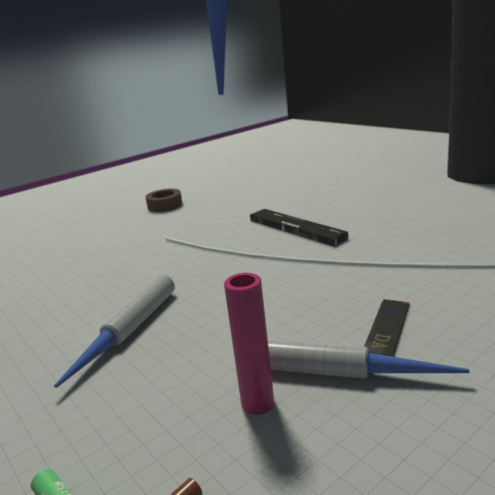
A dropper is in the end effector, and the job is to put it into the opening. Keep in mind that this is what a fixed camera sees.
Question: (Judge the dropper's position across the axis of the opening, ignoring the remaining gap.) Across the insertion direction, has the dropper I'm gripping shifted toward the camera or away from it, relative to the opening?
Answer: It has shifted away from the camera.

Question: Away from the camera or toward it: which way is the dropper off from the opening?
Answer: away

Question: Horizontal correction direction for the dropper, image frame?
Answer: left

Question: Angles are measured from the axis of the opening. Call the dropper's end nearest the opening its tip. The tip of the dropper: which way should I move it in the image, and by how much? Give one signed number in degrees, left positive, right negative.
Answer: -4.6°

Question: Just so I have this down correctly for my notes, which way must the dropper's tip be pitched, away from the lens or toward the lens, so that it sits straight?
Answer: Away
